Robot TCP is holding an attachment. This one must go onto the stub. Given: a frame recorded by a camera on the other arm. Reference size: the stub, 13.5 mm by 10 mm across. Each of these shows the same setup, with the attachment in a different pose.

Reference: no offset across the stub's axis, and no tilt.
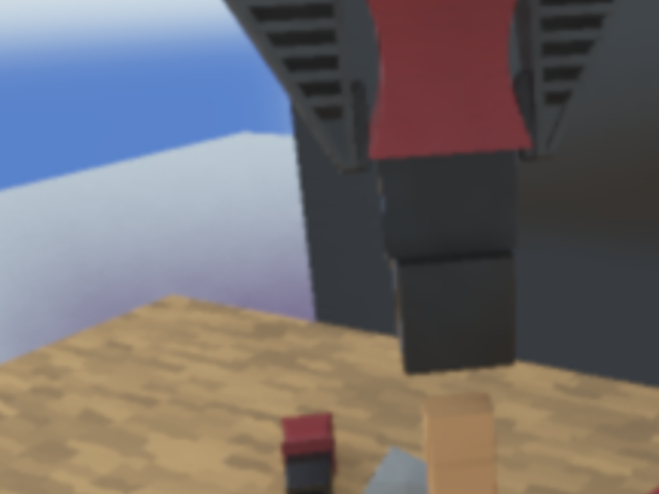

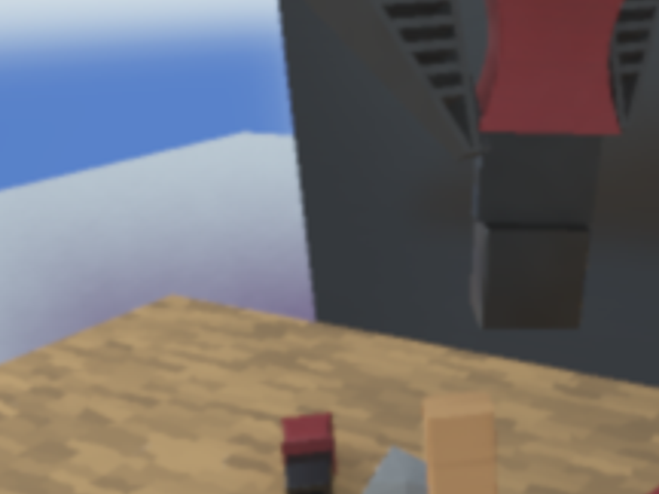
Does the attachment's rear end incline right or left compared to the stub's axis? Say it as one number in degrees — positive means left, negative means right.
-5.1

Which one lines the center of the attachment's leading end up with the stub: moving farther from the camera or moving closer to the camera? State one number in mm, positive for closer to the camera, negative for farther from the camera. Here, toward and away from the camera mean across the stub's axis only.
21.3

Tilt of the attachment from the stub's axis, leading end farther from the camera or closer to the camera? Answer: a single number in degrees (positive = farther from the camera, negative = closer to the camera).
0.3
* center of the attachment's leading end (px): (523, 315)
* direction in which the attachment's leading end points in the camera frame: [-0.04, 0.90, 0.43]

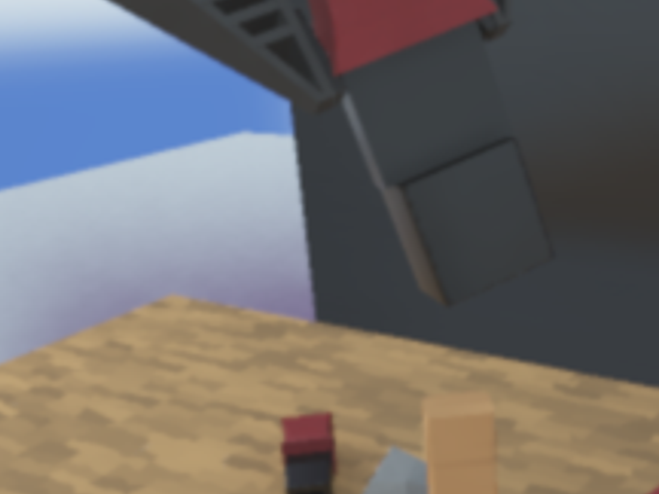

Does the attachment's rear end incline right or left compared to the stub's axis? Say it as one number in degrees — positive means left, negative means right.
17.6

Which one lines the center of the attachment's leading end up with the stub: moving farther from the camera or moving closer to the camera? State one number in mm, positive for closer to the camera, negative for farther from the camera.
-7.2

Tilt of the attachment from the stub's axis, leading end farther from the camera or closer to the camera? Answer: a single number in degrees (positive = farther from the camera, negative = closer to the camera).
-2.1
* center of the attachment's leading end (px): (485, 274)
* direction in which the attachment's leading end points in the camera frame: [0.35, 0.87, 0.36]

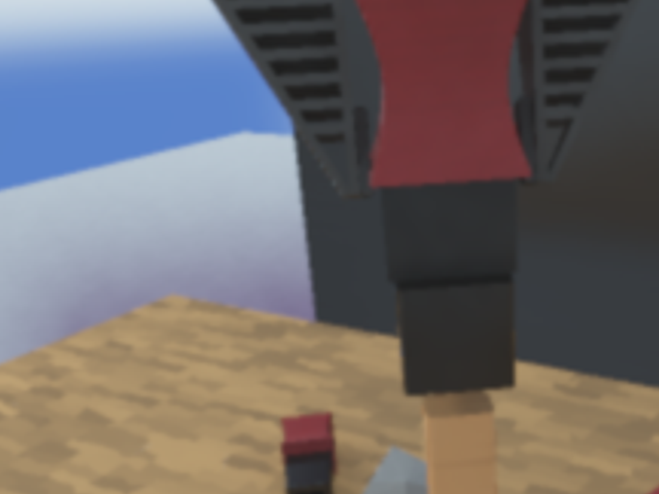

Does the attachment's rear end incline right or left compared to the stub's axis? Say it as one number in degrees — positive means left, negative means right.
-0.1

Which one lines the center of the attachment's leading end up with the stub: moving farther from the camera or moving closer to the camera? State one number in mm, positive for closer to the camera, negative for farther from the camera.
0.0

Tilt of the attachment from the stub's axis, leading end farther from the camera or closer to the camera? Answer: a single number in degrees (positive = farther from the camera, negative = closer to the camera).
1.1
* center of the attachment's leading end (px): (456, 373)
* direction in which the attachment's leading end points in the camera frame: [0.05, 0.90, 0.44]

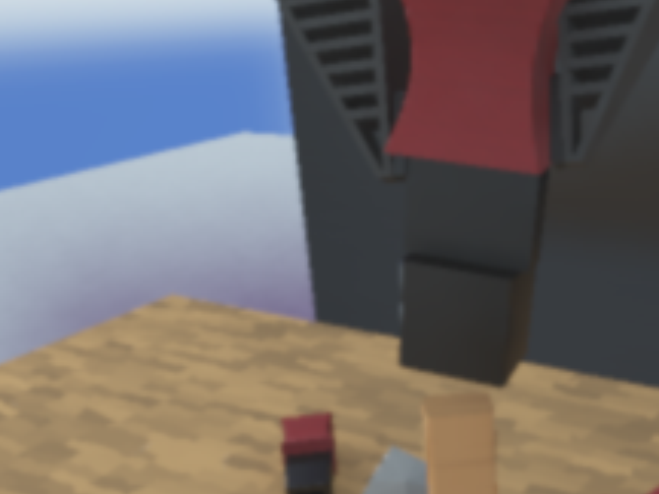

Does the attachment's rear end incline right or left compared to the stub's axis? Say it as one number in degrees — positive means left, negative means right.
-6.0

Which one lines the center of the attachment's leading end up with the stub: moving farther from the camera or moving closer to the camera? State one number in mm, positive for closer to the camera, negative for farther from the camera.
-0.8

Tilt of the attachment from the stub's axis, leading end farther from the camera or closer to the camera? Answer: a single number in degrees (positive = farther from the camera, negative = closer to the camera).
2.1
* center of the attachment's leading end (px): (463, 359)
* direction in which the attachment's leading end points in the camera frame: [-0.06, 0.89, 0.45]

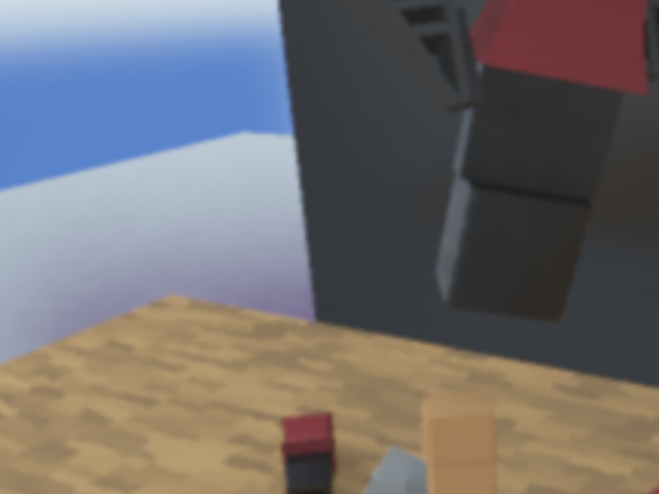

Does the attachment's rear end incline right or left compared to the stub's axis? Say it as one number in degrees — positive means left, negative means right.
-13.9

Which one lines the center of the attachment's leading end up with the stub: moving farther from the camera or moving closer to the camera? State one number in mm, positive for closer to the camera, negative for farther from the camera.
-5.1

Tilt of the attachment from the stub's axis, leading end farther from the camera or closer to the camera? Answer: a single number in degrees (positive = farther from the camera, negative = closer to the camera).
1.8
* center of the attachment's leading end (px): (496, 296)
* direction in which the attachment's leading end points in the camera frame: [-0.19, 0.87, 0.44]

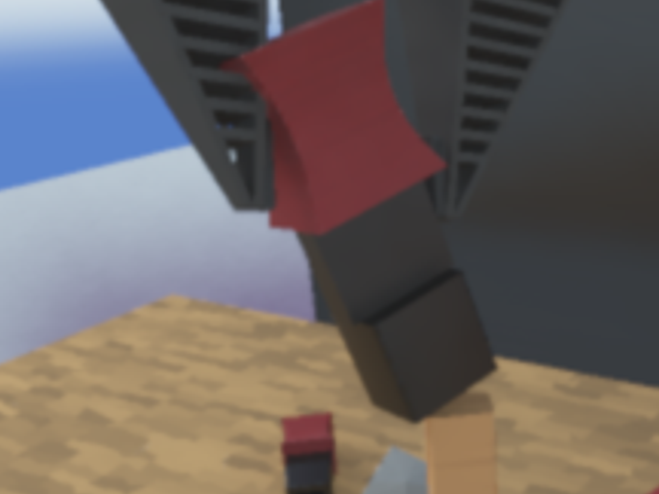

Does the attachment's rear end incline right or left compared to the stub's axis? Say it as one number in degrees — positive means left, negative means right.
17.1

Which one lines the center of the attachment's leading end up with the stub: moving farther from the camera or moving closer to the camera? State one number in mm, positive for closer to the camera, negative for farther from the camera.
-0.8

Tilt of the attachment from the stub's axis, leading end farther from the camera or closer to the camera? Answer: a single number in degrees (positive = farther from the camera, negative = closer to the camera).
1.7
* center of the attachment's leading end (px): (434, 387)
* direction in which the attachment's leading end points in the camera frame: [0.34, 0.84, 0.43]

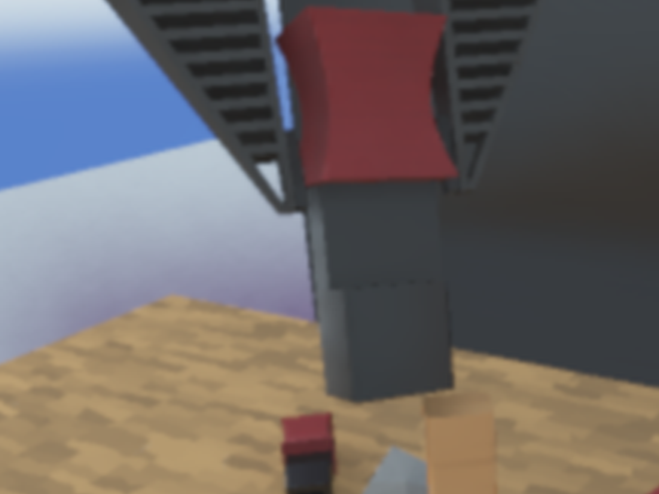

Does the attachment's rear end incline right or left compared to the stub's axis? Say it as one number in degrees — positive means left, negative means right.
0.9

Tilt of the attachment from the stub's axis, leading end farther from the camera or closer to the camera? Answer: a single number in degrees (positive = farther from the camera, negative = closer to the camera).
-17.5
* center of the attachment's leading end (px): (389, 392)
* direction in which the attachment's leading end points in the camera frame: [0.08, 0.99, 0.13]
